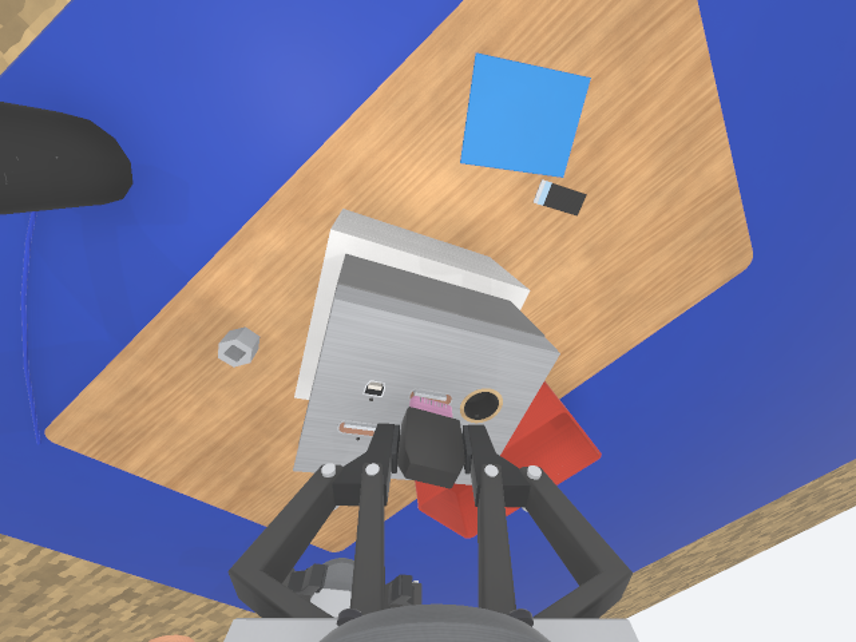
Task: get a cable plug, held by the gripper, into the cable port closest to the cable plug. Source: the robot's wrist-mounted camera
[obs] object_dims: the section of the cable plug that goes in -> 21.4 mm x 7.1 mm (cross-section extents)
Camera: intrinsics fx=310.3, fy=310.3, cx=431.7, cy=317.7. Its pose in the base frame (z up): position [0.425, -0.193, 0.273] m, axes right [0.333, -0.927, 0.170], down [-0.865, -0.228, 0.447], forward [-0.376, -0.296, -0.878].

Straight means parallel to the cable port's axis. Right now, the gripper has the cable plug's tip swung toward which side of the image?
Right

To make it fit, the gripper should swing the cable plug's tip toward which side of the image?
Left

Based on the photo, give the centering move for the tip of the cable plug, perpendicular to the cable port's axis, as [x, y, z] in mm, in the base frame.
[1.9, -0.1, 0.0]

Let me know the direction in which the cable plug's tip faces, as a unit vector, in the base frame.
[0.00, -0.17, -0.99]
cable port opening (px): (431,397)
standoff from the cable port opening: 4 mm

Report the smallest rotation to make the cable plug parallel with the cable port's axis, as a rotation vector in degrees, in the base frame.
[10, 0, 0]

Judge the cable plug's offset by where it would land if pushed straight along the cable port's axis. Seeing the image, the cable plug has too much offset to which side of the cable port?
The left

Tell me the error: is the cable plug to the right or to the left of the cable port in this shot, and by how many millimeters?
To the left, 1 millimeter
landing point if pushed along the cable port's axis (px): (429,400)
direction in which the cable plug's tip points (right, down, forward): [-0.01, -0.40, 0.92]

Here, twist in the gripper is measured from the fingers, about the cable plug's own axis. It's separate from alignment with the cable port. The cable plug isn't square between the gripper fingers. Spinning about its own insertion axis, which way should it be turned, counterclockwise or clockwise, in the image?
counterclockwise

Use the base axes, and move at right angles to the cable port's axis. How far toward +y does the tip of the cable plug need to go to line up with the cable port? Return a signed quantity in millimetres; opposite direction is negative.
0
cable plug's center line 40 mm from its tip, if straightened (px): (448,478)
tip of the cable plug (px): (430,405)

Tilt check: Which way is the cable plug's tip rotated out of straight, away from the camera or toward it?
The tip is rotated 5.2° away from the camera.
